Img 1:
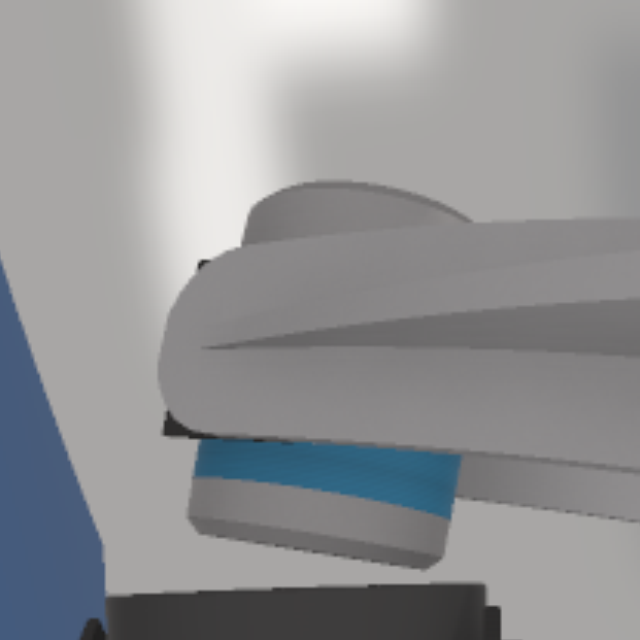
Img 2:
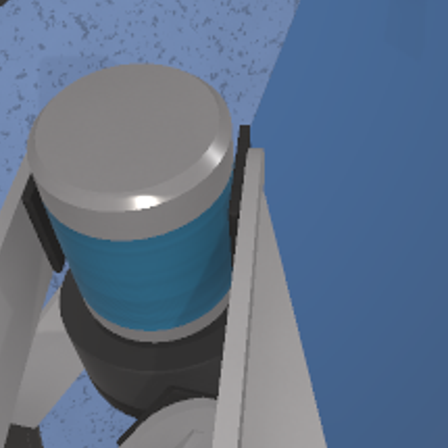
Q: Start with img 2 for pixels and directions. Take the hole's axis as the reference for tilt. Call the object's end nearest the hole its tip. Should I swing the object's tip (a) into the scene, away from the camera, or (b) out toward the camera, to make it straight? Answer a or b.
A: b

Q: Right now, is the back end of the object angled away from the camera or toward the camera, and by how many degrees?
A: Toward the camera, 10.9 degrees

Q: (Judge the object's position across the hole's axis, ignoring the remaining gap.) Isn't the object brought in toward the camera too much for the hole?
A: Yes

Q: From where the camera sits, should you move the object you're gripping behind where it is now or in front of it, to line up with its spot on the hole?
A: Behind

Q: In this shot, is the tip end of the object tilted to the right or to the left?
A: It's tilted to the left.

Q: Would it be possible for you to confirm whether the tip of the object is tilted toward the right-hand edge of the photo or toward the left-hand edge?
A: It is tilted toward the left-hand edge.

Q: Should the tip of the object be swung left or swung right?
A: It should be swung right.

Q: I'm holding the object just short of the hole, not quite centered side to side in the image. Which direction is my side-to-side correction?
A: Rightward.

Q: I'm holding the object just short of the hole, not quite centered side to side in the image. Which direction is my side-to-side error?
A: Leftward.

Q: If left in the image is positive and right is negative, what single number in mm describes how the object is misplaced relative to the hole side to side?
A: +1.4 mm
